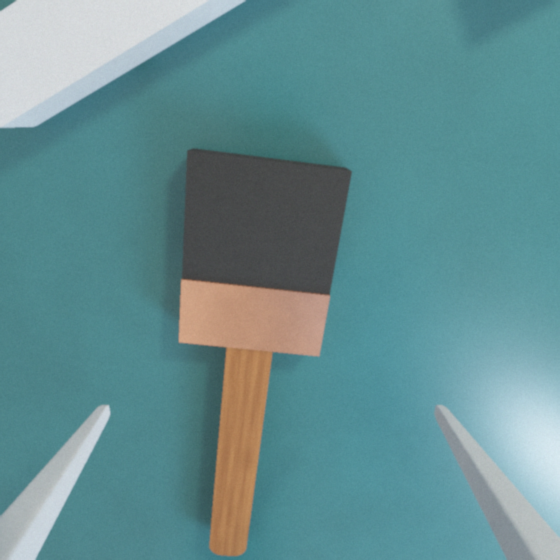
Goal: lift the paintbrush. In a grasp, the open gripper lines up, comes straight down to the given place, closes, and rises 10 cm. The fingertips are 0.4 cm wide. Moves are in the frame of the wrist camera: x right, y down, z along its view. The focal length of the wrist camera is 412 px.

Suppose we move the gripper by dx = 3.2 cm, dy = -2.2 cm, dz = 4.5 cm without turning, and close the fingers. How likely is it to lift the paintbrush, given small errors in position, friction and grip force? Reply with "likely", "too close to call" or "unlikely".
unlikely
